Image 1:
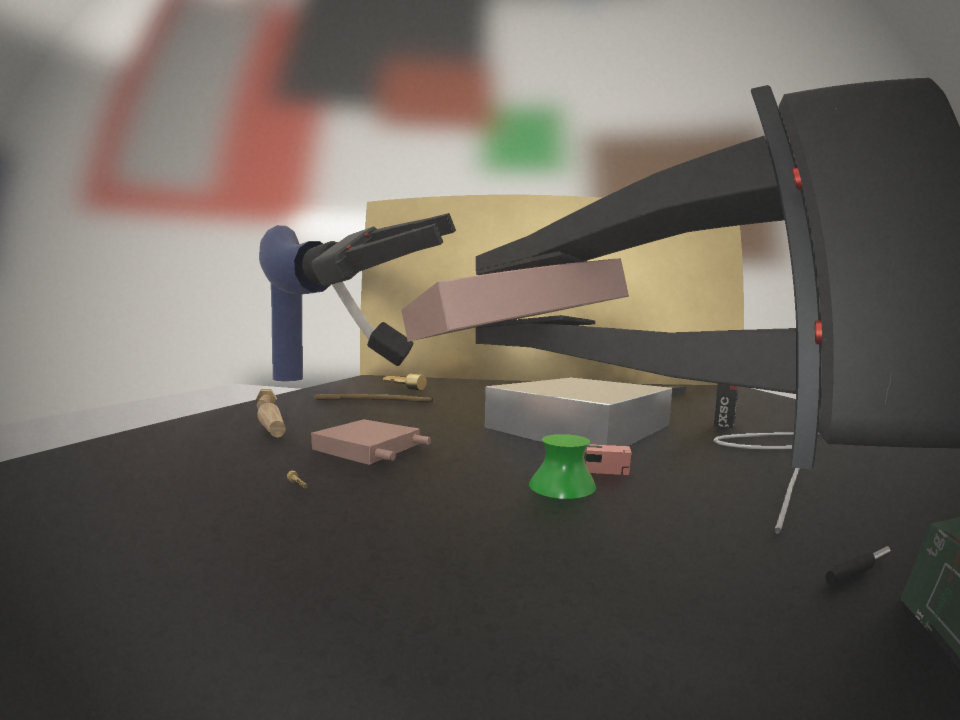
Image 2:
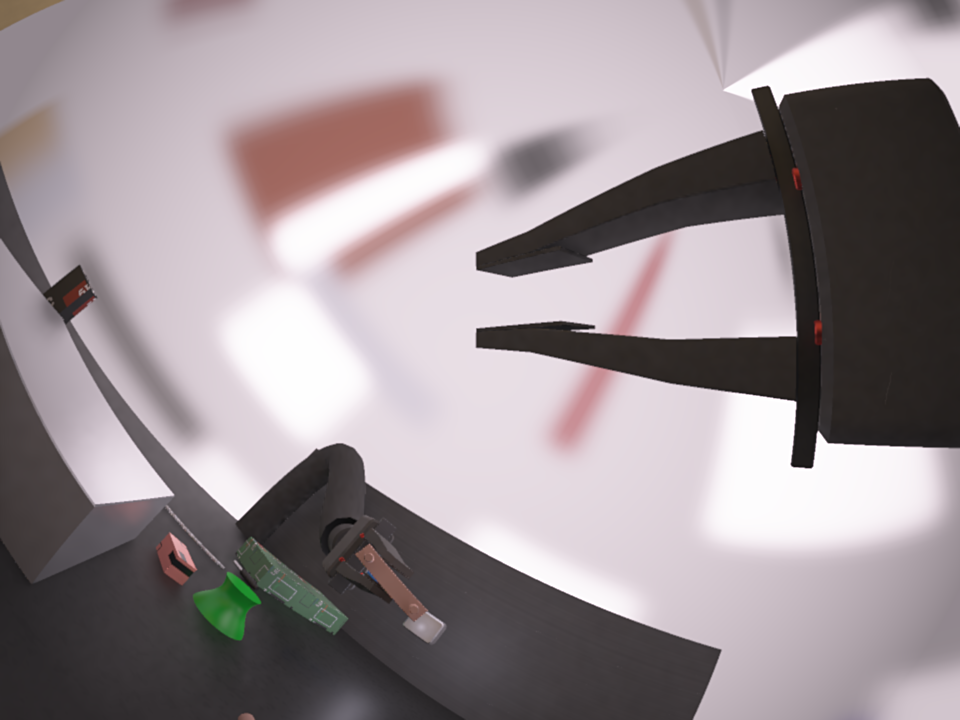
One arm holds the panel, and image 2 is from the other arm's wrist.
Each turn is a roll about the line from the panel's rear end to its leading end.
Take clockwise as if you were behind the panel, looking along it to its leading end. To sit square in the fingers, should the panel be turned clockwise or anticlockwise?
clockwise

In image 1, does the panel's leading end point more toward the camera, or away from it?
away

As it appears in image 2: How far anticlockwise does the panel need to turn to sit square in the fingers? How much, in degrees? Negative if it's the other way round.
12.5

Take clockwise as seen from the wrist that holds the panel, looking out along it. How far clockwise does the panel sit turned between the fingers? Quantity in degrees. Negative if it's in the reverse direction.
-12.5

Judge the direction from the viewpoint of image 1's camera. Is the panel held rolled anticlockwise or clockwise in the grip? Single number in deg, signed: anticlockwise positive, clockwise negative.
12.5
